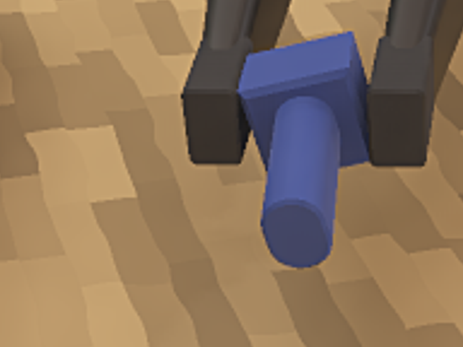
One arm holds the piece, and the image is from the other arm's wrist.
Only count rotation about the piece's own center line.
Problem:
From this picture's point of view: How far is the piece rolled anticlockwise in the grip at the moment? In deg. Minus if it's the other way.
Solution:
12
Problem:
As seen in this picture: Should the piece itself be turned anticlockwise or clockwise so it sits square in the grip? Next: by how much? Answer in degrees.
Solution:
12° clockwise
